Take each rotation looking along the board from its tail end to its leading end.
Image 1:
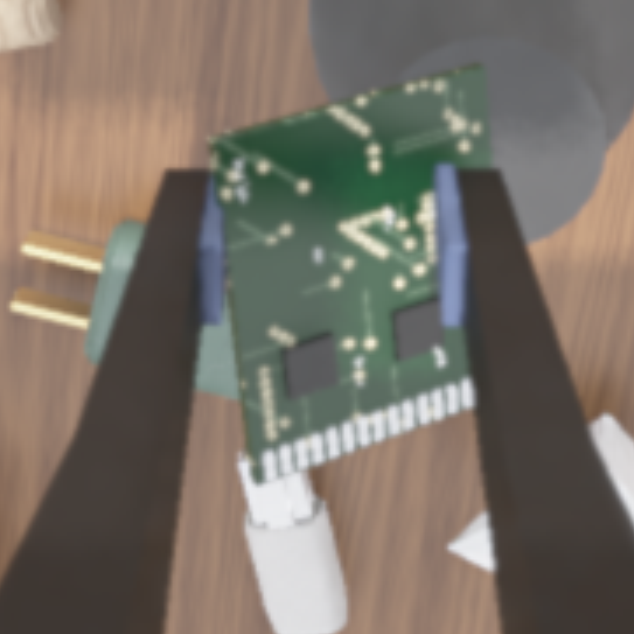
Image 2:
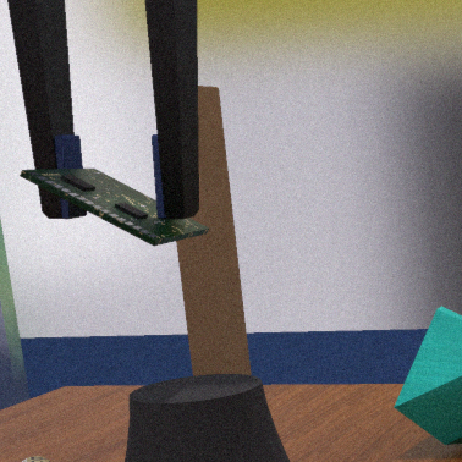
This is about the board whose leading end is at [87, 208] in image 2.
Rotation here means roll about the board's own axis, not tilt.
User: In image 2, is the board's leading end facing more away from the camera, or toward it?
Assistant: Toward

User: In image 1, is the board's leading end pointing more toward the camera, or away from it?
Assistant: Away

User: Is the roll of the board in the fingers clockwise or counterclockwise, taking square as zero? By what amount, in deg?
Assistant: Counterclockwise, 28 degrees

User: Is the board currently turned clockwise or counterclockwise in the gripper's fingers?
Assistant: Counterclockwise
